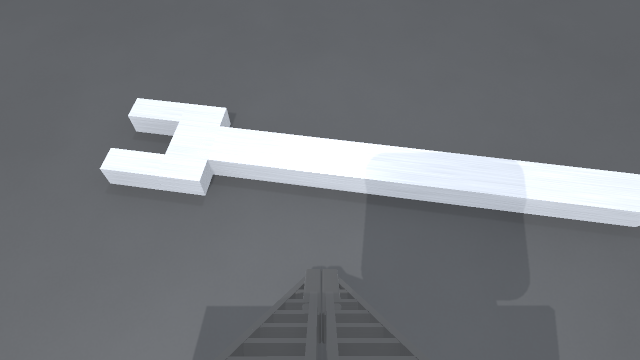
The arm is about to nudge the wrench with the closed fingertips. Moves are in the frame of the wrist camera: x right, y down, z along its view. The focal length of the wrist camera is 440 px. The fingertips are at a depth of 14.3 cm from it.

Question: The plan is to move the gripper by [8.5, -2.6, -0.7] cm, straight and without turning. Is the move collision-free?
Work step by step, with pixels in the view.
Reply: Path of the gripper's tip: [321, 281] to [596, 202]
Height above the table: 0.5 cm to 2.5 cm
Nothing is in the way.
Answer: Yes

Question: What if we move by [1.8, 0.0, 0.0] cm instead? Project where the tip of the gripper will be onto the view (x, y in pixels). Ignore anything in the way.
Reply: [375, 281]

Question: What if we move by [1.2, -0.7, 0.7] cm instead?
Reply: [356, 255]

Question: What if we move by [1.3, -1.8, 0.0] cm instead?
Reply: [361, 226]
